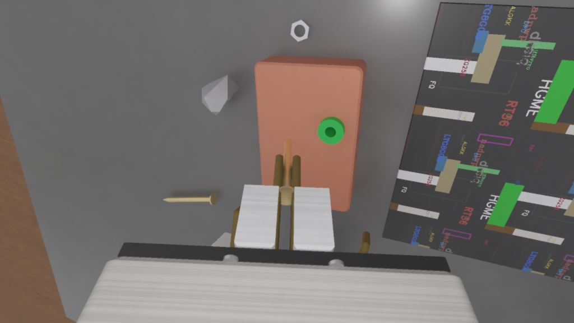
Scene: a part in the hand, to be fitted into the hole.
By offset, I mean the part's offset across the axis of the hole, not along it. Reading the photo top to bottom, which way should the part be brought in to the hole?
Toward the top
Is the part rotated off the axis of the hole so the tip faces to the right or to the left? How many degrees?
Left, 16 degrees
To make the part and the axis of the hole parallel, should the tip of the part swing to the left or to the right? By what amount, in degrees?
Right, 16 degrees
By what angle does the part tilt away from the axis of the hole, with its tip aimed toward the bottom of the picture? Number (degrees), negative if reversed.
-3
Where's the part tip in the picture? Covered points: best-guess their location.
(288, 138)
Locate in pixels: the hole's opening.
(330, 132)
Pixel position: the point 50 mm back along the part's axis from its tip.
(286, 192)
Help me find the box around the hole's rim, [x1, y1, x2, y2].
[324, 126, 335, 137]
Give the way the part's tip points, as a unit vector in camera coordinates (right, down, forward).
[0.03, -0.53, 0.85]
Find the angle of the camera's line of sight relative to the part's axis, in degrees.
27 degrees
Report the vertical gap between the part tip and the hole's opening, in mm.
4.2 mm
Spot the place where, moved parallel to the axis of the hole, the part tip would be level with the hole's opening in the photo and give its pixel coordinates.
(291, 135)
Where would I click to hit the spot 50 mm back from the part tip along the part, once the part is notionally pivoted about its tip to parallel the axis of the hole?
(253, 185)
